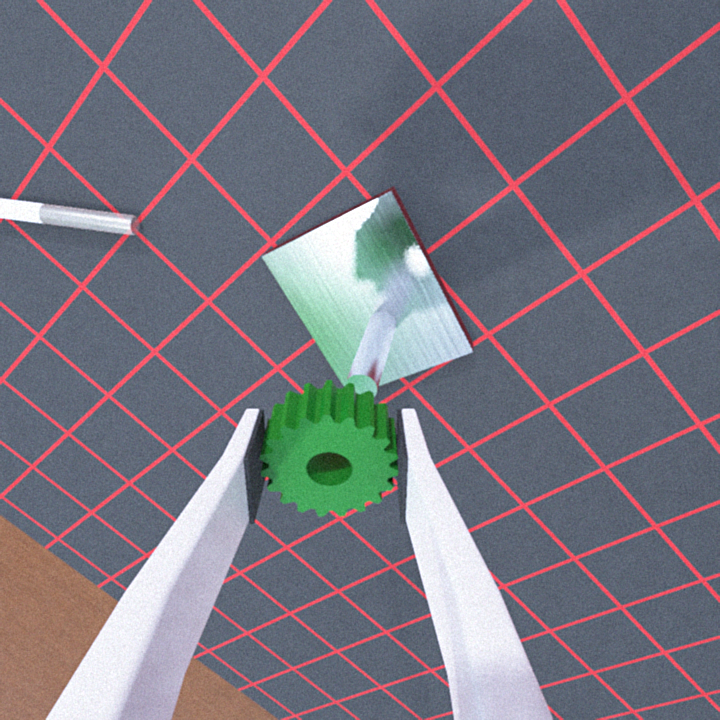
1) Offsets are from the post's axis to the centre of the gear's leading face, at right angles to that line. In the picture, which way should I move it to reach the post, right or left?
right

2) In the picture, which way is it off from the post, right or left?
left

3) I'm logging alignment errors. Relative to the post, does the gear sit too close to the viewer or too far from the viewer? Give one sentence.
It sits too close to the viewer.

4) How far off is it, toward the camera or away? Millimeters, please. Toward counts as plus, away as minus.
+8 mm

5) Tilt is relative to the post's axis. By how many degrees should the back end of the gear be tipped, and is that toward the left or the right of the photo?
11°, toward the left.
